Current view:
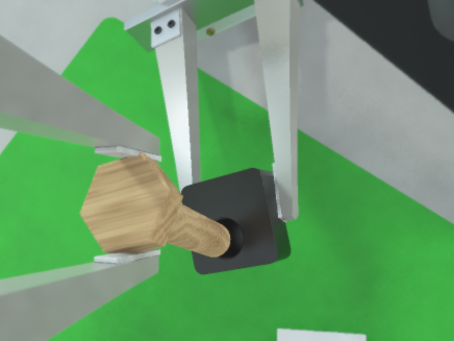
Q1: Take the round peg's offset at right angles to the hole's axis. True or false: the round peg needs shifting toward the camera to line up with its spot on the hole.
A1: False
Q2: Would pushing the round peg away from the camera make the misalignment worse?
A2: No
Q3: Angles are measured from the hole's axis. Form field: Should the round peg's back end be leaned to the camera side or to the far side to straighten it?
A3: The back end should be leaned 5° to the far side.
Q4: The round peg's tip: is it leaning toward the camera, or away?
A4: away
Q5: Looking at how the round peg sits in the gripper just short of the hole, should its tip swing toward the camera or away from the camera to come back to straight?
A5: Its tip should swing 5° toward the camera.
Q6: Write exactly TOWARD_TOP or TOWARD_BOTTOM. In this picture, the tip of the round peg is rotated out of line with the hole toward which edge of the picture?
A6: TOWARD_BOTTOM
